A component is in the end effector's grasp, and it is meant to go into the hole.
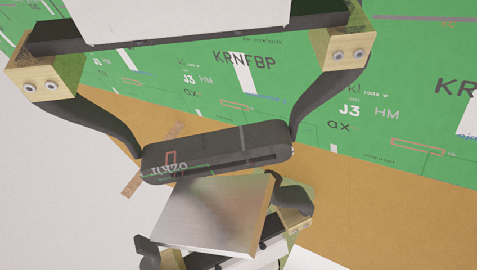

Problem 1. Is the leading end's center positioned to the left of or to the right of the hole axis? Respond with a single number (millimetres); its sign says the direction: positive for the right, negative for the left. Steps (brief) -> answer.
Leading end at [221, 178], hole at [222, 166]
Gap along the axis ≈ 12.3 mm
Pushed straight in, it lands at [220, 158]
Its miss has a component of 2.0 px to the left
Scale that way ≈ 1.82 px/mm
Offset = 2.0 / 1.82 = 1.1 mm
Final answer: -1.1
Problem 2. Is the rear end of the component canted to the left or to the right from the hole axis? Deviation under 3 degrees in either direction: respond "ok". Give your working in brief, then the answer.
Leading end at [221, 178]
30 mm back along its center line: [200, 234]
If it were straight, that would be at [226, 237]
The difference has a component of 25.9 px to the left
At about 2.21 px/mm, that's 25.9 / 2.21 = 11.7 mm
Its rear end leans asin(11.7 / 30) = 23° that way, so its leading end points to the right
Final answer: Left
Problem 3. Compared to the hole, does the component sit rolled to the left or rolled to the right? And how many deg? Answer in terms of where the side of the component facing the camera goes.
21 degrees left
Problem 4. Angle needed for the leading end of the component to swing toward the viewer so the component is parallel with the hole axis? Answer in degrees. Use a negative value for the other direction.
2
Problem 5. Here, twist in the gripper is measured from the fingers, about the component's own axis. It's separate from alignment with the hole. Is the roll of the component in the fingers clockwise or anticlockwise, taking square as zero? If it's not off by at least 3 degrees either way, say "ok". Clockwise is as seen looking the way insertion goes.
Anticlockwise
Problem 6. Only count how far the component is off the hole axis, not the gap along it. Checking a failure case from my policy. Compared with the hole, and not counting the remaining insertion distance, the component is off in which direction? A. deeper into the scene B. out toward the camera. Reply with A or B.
B
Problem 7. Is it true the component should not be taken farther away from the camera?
No
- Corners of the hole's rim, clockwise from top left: [169, 174], [275, 154], [276, 159], [173, 178]
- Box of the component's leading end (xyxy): [178, 172, 275, 183]
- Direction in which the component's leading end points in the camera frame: [0.30, -0.76, 0.58]
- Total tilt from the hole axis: 23 degrees
